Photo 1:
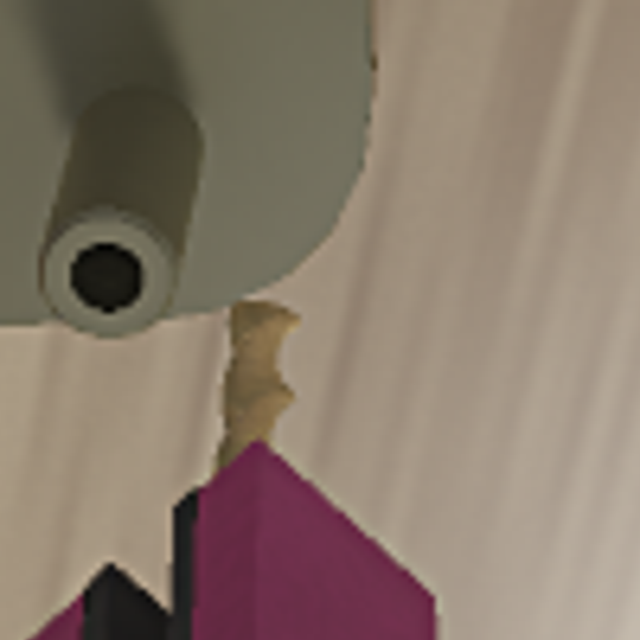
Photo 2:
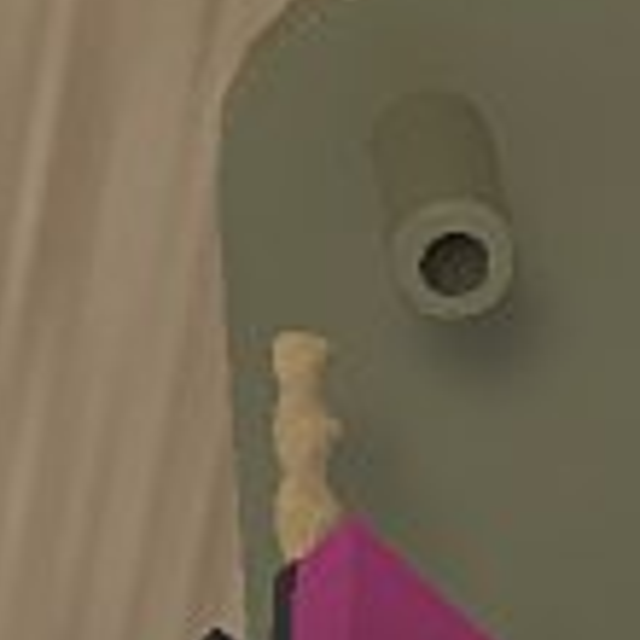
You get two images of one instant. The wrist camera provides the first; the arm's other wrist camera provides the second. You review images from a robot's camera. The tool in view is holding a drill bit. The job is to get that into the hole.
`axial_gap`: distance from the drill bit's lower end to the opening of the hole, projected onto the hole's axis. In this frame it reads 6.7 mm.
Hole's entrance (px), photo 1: (107, 277)
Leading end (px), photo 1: (265, 316)
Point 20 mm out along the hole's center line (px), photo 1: (61, 468)
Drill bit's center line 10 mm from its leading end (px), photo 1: (257, 407)
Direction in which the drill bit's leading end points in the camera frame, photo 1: [0.06, -0.41, 0.91]
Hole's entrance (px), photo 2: (455, 264)
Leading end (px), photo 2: (306, 347)
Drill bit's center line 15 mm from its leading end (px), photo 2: (311, 491)
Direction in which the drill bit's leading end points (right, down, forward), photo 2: [0.00, -0.47, 0.88]
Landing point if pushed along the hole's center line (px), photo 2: (300, 292)
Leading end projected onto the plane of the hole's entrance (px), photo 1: (274, 256)
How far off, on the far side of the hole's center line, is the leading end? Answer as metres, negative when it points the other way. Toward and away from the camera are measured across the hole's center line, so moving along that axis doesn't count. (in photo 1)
-0.0028
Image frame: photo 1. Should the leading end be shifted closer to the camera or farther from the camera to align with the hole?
Farther
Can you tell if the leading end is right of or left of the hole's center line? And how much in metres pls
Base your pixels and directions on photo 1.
Right, 0.0076 m
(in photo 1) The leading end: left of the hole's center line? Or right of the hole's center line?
Right
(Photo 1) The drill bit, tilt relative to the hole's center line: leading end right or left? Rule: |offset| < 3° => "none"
none
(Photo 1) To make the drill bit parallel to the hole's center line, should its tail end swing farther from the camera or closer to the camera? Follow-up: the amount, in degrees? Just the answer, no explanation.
Farther, 2°
